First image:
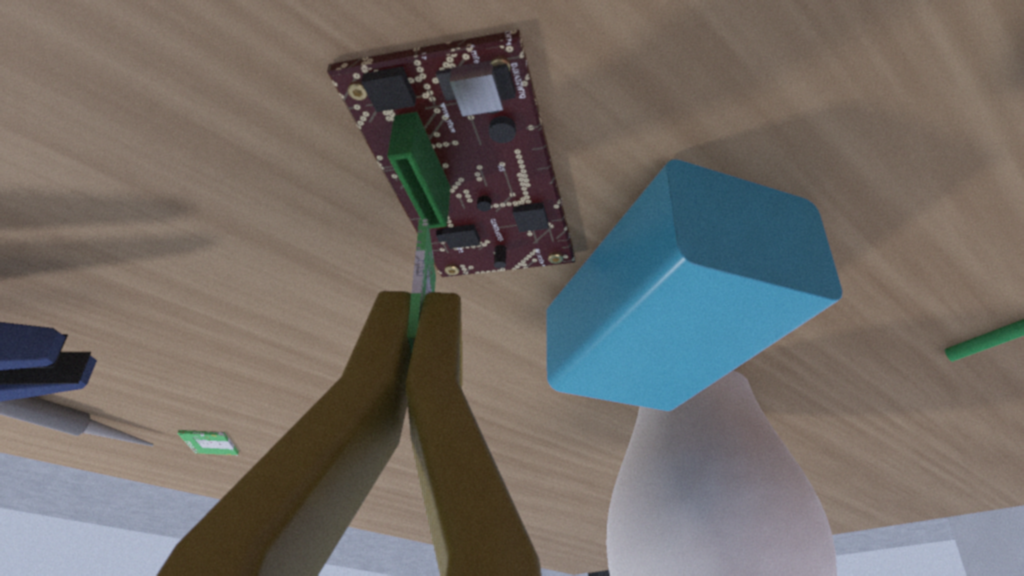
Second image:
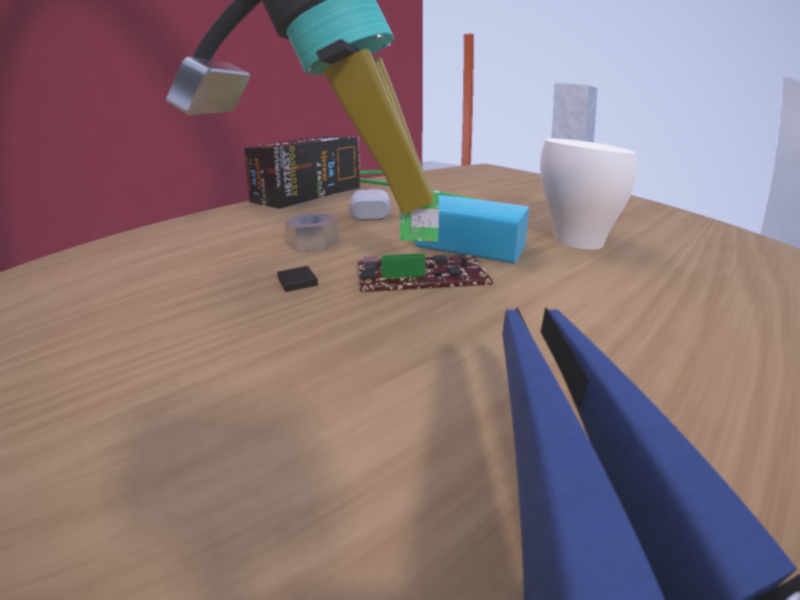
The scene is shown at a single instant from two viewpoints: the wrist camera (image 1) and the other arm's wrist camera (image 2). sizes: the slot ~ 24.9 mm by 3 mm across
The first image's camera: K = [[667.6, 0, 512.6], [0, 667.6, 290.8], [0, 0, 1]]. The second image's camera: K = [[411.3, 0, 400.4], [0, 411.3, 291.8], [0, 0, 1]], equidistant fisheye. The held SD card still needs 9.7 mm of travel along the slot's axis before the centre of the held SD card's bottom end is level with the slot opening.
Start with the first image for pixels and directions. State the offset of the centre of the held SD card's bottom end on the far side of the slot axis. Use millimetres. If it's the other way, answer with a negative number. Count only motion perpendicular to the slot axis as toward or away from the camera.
9.1

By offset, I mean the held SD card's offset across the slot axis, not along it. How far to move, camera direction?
9.1 mm toward the camera.

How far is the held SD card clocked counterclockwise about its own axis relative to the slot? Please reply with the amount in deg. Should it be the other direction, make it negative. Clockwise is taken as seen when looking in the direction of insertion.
-13

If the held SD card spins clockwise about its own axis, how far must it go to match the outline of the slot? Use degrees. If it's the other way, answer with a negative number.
-13

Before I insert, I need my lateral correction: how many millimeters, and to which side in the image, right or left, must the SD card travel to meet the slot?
3.8 mm, left

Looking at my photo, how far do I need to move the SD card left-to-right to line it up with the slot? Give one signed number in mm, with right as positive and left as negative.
-3.8 mm
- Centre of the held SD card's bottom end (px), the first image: (428, 249)
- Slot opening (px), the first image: (419, 194)
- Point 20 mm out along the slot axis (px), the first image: (410, 260)
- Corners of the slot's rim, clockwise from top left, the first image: (395, 160), (407, 158), (440, 224), (429, 225)
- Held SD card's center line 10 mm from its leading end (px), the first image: (425, 282)
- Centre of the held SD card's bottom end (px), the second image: (418, 240)
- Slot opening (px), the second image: (403, 255)
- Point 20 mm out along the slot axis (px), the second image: (403, 225)
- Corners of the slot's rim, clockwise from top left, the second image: (383, 255), (422, 253), (423, 255), (384, 257)
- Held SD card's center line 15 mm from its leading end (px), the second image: (419, 217)
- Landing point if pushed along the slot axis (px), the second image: (418, 254)
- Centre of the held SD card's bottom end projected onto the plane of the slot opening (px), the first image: (431, 219)

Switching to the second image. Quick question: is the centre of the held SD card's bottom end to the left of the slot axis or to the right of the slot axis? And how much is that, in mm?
9.7 mm right

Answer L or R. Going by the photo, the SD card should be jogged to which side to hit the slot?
L
